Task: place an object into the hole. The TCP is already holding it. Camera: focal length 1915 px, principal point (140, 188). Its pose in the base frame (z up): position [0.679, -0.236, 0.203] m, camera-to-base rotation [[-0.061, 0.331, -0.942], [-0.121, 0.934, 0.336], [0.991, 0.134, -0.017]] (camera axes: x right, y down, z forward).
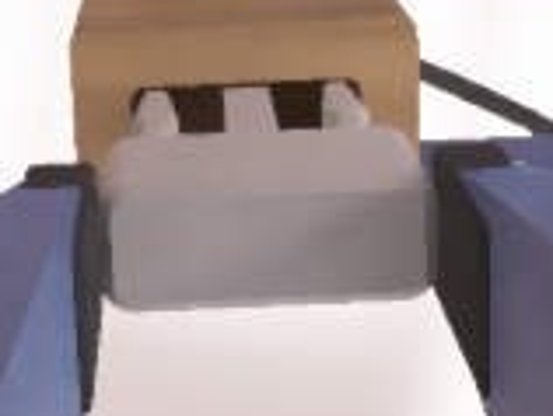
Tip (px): (246, 122)
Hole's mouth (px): (246, 122)
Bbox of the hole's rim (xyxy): [129, 77, 362, 166]
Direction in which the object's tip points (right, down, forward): [0.01, -0.25, 0.97]
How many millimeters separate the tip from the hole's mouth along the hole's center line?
Can't tell exactly when looking along the axis: roughly 0 to 4 mm. A side view would help.
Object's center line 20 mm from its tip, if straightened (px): (255, 174)
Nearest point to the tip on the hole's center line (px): (246, 122)
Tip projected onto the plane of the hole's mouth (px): (246, 122)
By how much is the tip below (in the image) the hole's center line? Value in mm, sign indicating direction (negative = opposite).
0
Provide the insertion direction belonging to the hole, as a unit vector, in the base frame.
[-1.00, 0.09, -0.04]
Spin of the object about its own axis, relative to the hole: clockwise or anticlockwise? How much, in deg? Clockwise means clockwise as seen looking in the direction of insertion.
0 degrees
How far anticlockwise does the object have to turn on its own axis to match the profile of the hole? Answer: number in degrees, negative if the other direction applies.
0
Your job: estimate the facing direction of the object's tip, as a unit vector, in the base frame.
[-1.00, 0.09, -0.04]
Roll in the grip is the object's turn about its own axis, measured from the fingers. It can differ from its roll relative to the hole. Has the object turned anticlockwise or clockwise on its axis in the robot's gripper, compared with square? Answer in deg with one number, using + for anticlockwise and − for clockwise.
0
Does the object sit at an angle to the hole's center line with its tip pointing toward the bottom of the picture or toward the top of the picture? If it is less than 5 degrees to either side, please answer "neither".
neither
